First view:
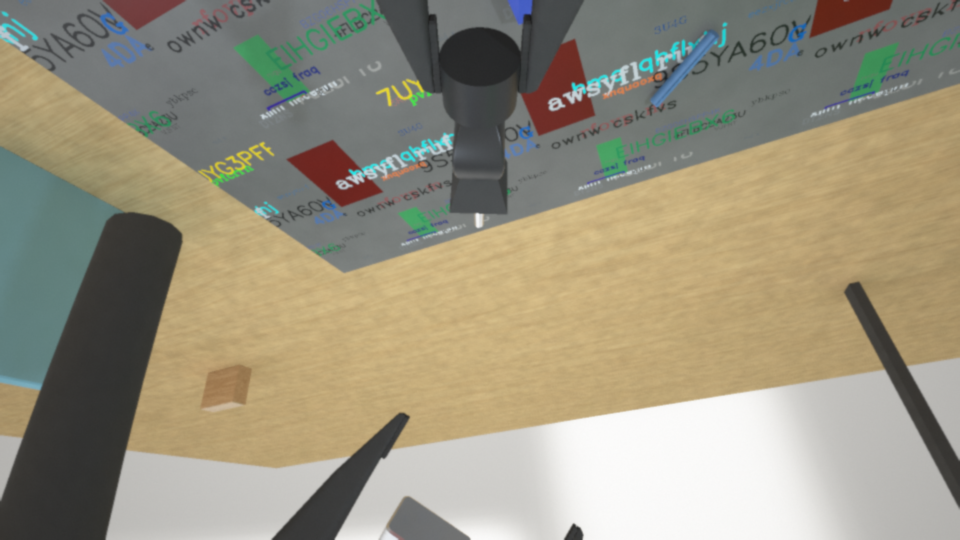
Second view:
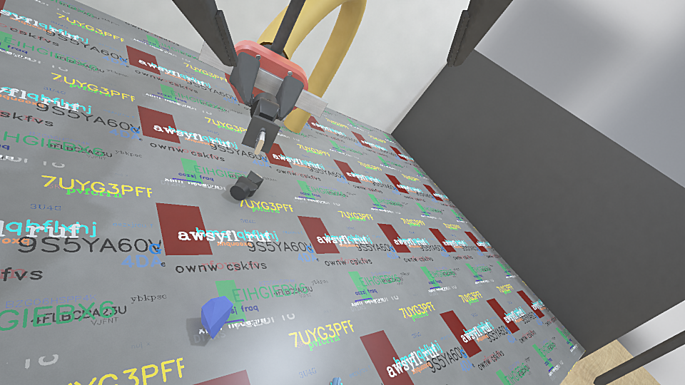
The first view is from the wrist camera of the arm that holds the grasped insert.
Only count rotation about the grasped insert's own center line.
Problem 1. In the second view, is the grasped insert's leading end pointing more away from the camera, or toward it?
toward

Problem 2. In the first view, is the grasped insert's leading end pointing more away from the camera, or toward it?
away
